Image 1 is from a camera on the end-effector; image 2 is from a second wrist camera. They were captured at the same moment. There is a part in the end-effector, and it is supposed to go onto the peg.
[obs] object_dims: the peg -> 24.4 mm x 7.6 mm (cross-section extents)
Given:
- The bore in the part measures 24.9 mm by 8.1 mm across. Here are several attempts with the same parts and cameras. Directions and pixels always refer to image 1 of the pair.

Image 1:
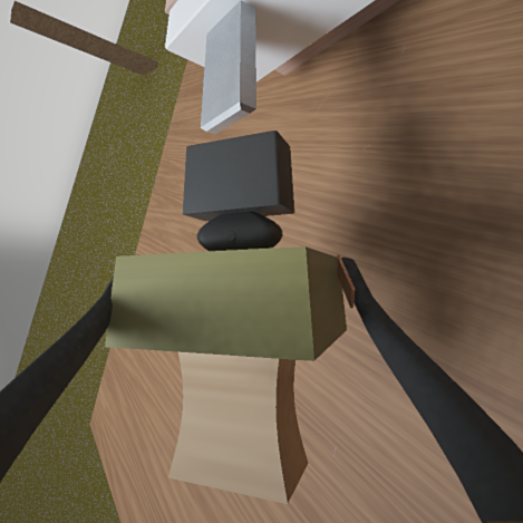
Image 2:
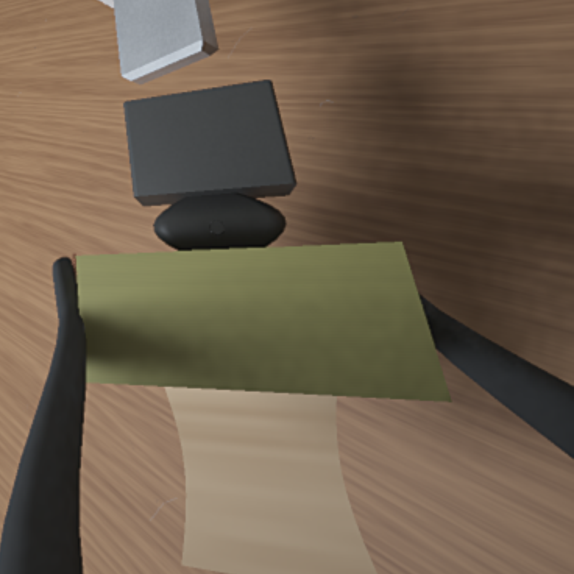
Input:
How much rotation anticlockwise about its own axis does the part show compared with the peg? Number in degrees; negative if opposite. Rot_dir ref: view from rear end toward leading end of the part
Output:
-28
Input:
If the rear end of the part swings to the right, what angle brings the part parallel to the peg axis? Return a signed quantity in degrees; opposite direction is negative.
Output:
-1
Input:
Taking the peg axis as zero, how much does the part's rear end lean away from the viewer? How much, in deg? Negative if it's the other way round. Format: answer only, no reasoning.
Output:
3
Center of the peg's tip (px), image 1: x=227, y=122

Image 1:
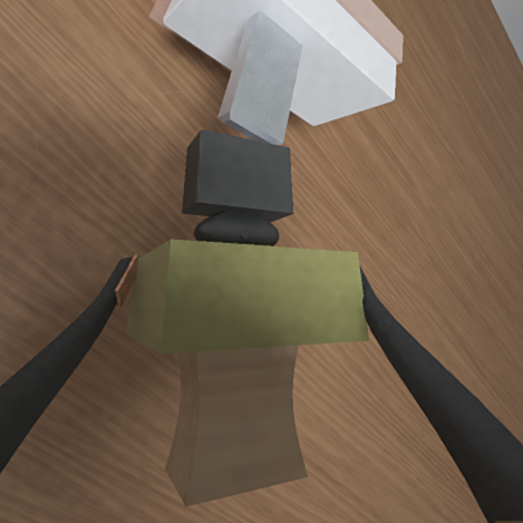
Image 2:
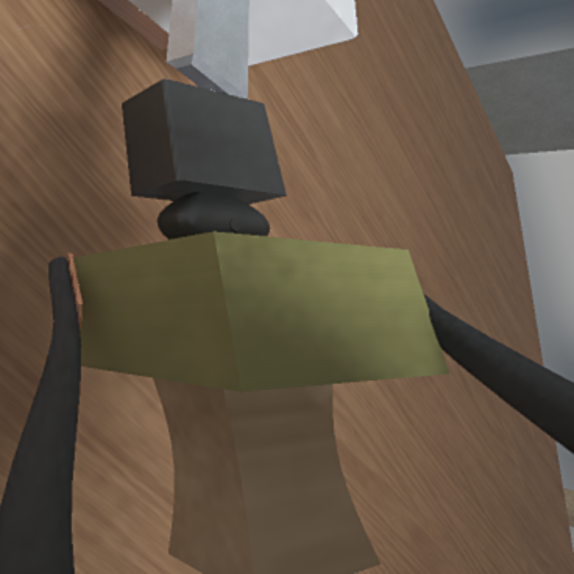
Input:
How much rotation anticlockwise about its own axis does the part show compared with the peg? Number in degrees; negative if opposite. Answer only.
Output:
13
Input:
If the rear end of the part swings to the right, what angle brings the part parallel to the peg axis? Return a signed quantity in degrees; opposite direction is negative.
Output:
-13
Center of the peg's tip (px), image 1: x=250, y=134

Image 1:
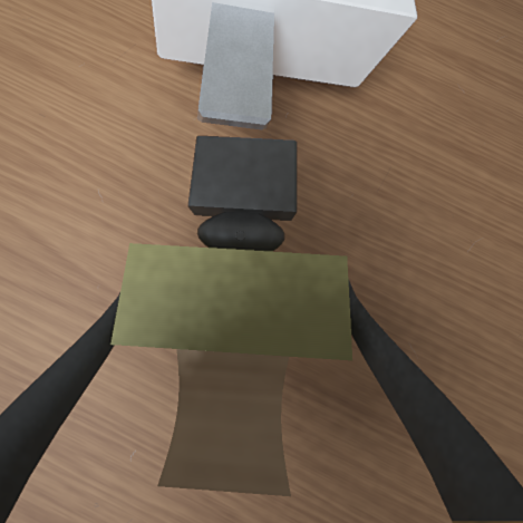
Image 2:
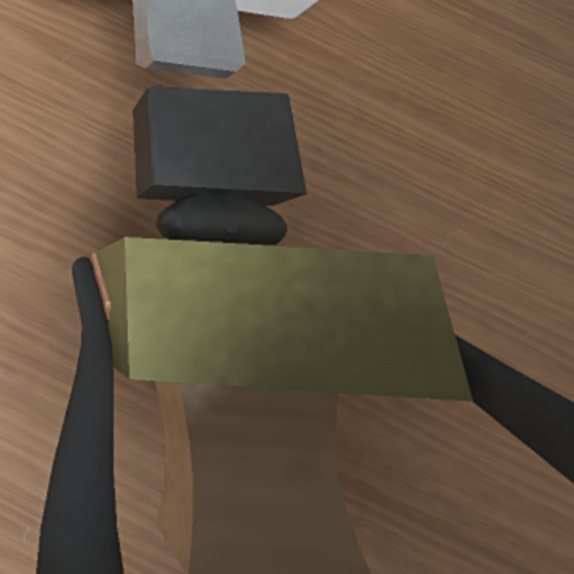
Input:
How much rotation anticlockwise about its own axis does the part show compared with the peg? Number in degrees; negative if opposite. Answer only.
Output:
10
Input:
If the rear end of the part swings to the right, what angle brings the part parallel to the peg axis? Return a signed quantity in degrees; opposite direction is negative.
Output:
0
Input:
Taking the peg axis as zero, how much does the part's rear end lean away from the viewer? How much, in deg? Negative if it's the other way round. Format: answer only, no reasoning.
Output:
1
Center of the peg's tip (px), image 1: x=233, y=123
